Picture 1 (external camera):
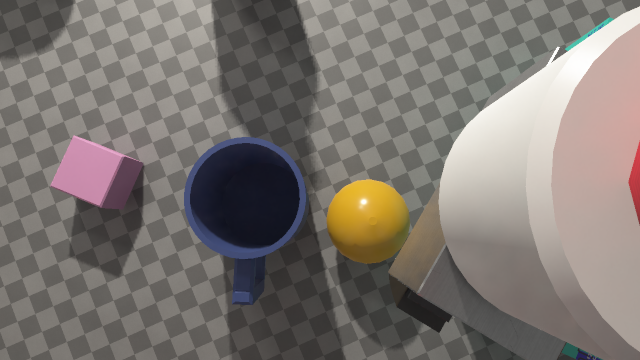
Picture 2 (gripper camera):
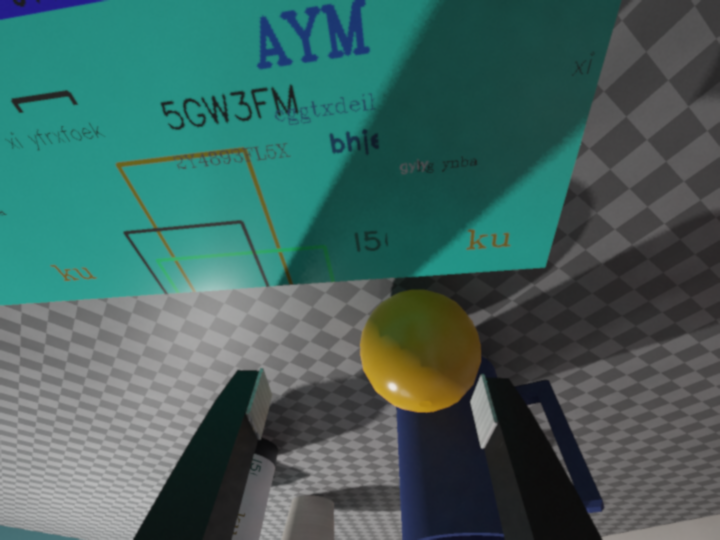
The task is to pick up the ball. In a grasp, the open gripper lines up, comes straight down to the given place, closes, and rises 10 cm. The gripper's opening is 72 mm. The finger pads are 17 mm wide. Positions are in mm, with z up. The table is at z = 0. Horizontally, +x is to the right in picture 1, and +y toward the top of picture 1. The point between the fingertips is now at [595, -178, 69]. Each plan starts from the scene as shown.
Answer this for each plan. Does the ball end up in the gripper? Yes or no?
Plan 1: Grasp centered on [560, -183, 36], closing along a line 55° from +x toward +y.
Yes
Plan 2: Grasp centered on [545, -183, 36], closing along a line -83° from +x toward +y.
Yes
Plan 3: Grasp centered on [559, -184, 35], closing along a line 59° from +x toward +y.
Yes
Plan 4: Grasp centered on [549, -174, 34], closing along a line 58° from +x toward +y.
Yes
